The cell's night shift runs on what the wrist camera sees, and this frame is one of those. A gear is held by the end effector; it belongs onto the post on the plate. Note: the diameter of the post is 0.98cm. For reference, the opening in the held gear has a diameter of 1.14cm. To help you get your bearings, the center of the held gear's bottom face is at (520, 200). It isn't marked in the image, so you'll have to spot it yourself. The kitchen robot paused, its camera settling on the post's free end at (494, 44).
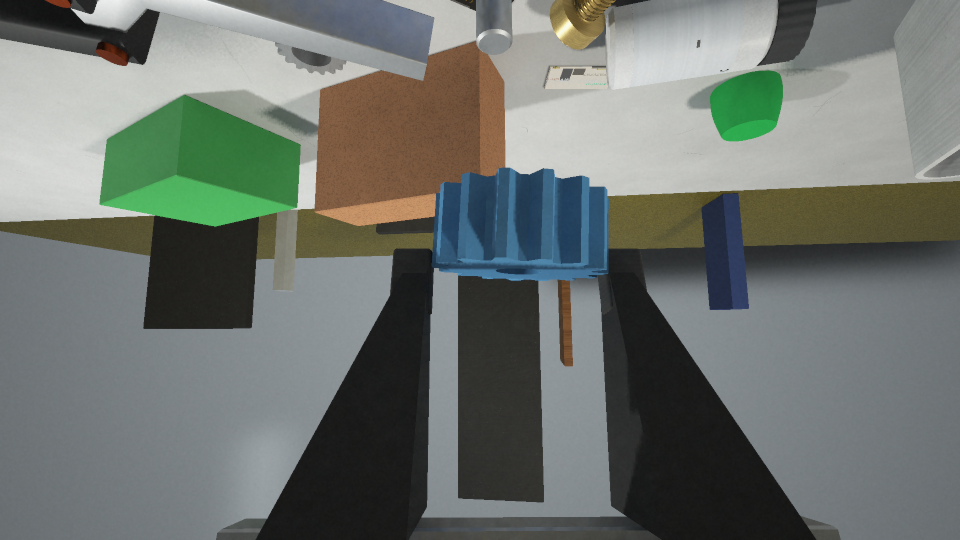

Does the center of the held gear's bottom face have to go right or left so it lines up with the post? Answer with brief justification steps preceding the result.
Leading end at (520, 200), post at (494, 44)
Gap along the axis ≈ 43.3 mm
Pushed straight on, it lands at (517, 44)
Its miss has a component of 23.1 px right
Scale that way ≈ 3.72 px/mm
Offset = 23.1 / 3.72 = 6.2 mm
=> Left
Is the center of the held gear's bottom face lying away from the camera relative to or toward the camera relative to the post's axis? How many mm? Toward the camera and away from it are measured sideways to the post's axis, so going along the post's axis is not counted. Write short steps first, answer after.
Leading end at (520, 200), post at (494, 44)
Gap along the axis ≈ 43.3 mm
Pushed straight on, it lands at (517, 44)
Its miss has a component of 1.3 px away from the camera
Scale that way ≈ 2.58 px/mm
Offset = 1.3 / 2.58 = 0.5 mm
=> 0.5 mm away
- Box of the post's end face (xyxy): [478, 33, 509, 54]
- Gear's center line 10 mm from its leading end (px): (519, 238)
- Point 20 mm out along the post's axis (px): (495, 114)
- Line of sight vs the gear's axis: 72°
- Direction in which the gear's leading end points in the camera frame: [0.05, -0.99, 0.13]
